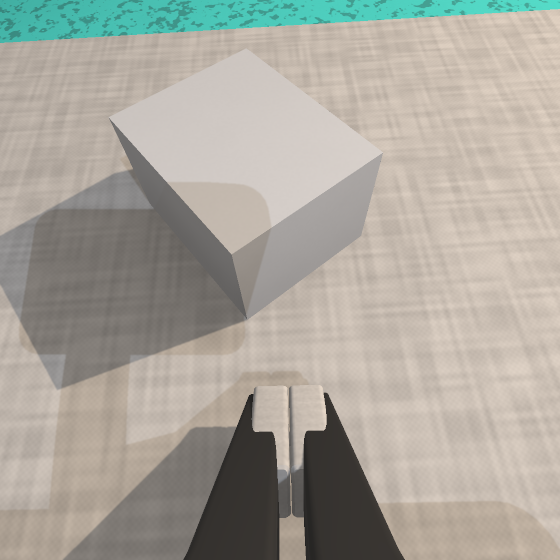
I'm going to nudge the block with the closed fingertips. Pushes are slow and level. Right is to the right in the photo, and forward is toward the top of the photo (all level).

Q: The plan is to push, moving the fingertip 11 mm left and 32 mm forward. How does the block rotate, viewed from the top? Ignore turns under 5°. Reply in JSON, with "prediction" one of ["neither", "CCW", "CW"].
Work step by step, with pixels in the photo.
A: The push goes from (288, 407) to (245, 278).
In the photo, it goes mostly up.
The center of mass is at (246, 182). Projected to the push's height, it's at (250, 204).
The push's line passes left of the center of mass.
Pushing up, left of the center of mass, turns it clockwise.
Answer: {"prediction": "CW"}

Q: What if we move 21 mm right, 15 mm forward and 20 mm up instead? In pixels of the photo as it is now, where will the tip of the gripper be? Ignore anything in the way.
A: (397, 307)

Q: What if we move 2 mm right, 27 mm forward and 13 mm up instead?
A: (294, 271)

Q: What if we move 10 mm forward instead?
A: (288, 363)
